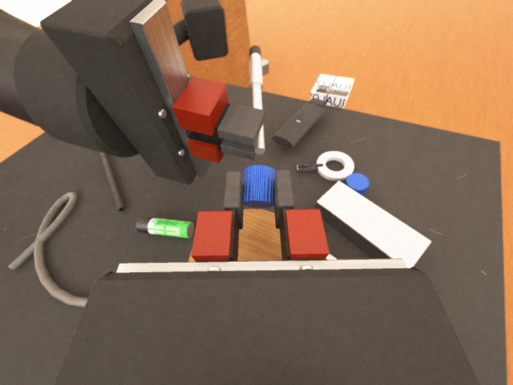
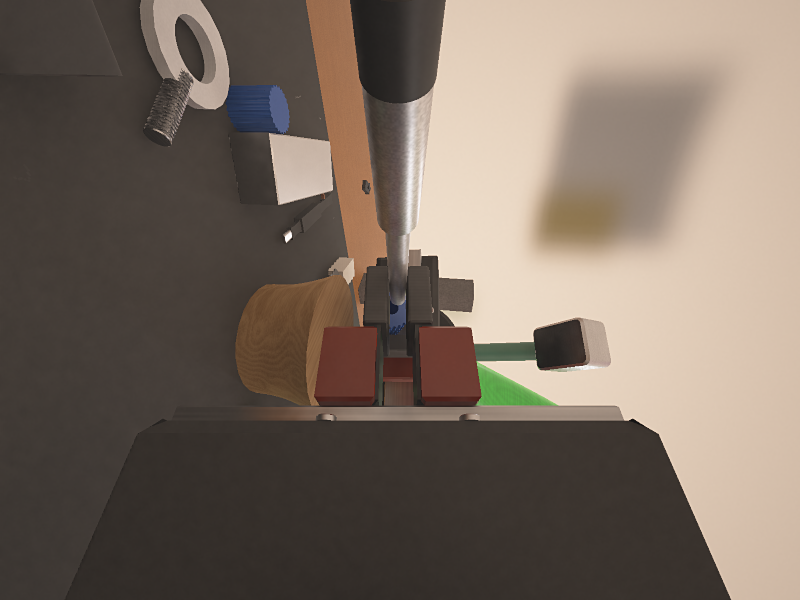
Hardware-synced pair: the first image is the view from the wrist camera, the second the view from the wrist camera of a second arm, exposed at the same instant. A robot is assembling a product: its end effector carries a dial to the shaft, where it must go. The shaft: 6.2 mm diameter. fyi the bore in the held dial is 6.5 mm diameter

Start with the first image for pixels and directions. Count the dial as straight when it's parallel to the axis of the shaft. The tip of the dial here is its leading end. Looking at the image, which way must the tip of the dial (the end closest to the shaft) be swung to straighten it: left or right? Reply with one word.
left
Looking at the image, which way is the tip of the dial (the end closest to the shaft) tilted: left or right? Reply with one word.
right
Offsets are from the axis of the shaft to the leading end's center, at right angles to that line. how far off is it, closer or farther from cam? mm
farther, 3 mm
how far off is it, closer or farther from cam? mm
farther, 3 mm
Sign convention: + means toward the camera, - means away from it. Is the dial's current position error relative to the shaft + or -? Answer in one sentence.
The error is -.
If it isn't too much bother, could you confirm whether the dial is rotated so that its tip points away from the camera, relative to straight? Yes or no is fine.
No
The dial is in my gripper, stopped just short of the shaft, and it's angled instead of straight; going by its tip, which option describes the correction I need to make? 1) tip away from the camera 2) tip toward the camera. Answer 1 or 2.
1
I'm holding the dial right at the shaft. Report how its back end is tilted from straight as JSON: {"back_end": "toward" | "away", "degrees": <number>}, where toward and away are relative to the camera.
{"back_end": "away", "degrees": 11.7}
